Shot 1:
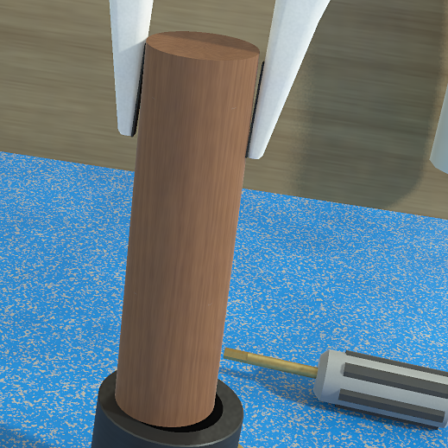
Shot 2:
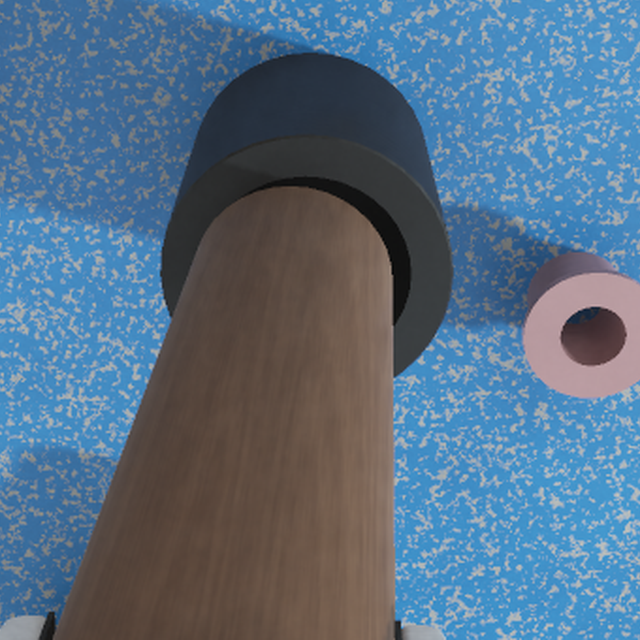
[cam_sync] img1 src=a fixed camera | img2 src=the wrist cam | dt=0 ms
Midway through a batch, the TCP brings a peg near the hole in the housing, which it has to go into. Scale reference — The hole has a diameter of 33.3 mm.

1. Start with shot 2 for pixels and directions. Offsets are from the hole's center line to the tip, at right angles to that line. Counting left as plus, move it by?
-2.1 mm

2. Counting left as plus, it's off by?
2.1 mm

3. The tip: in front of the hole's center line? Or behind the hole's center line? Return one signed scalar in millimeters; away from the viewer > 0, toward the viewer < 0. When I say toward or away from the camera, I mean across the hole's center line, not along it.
0.6

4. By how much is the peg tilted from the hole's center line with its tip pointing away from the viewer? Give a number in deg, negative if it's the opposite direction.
0

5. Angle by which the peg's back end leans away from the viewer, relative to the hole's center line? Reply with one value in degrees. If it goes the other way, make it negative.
0
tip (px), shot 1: (164, 398)
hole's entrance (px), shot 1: (171, 400)
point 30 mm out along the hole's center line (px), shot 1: (184, 318)
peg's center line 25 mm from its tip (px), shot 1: (172, 328)
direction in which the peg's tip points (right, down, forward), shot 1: [-0.09, 0.93, 0.37]
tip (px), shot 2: (292, 280)
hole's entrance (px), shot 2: (306, 275)
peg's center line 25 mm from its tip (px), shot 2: (279, 351)
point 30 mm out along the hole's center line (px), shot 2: (302, 363)
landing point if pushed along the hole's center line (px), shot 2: (292, 278)
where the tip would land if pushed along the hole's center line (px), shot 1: (164, 400)

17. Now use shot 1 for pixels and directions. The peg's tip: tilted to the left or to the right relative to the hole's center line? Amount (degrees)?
3 degrees right

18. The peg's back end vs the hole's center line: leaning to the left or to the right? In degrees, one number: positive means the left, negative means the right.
3
